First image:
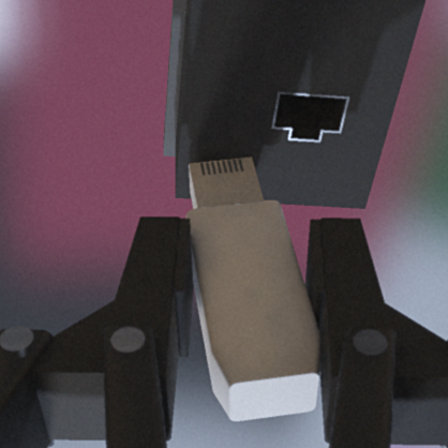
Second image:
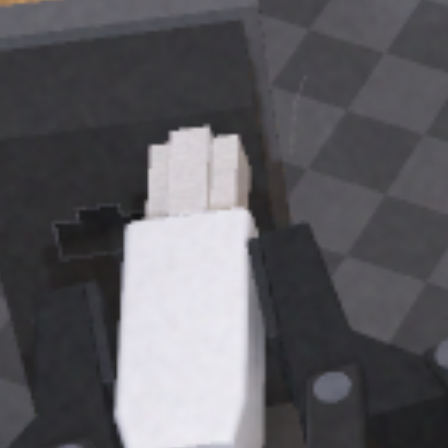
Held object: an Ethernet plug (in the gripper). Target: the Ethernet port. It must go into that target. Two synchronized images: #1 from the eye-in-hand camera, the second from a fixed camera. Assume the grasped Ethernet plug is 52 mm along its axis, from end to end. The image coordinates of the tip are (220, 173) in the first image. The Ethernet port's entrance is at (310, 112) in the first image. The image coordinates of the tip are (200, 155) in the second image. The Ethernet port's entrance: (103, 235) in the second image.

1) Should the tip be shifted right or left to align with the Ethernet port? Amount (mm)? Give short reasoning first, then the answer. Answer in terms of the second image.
Tip at (200, 155), Ethernet port at (103, 235)
Gap along the axis ≈ 0.8 mm
Pushed straight in, it lands at (199, 150)
Its miss has a component of 104.1 px right
Scale that way ≈ 7.67 px/mm
Offset = 104.1 / 7.67 = 13.6 mm
So: 13.6 mm left
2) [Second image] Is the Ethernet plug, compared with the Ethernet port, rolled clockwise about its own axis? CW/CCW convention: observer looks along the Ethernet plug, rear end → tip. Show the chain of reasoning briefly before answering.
Across its tip, its midline runs from (156, 161) to (243, 149)
Matched to the Ethernet port, that would run from (155, 157) to (244, 153)
So it's rolled about 7° counterclockwise
So: No
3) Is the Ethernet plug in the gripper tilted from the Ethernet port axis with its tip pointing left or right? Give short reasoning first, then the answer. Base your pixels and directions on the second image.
Tip at (200, 155)
30 mm back along its center line: (193, 331)
If it were straight, that would be at (220, 329)
The difference has a component of 27.7 px left
At about 8.09 px/mm, that's 27.7 / 8.09 = 3.4 mm
Its rear end leans asin(3.4 / 30) = 7° that way, so its tip points right
So: Right
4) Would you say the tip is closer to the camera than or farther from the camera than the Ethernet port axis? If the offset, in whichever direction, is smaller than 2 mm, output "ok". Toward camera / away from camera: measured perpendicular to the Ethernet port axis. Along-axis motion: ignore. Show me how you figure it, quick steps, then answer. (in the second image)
The second image: tip at (200, 155), Ethernet port at (103, 235)
The first image: tip at (220, 173), Ethernet port at (310, 112)
Let g be the gap along the axis, d the offset away from the second image's camera, and s the offset to the right in the second image
s ≈ 13.6 mm
In the second image it looks -9.4 mm out along the axis: 0.75 g + 0.67 d - 0.01 s = -9.4
In the first image it looks 7.4 mm out along the axis: 0.57 g - 0.76 d - 0.32 s = 7.4
Solving: g = 0.9 mm, d = -14.8 mm
So: Closer
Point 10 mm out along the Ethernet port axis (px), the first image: (316, 146)
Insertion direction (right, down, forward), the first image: [-0.04, -0.73, 0.69]
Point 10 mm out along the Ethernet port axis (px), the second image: (109, 291)
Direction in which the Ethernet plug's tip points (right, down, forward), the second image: [-0.09, -0.77, 0.63]
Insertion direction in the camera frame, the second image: [-0.20, -0.76, 0.62]
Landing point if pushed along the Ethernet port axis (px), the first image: (220, 171)
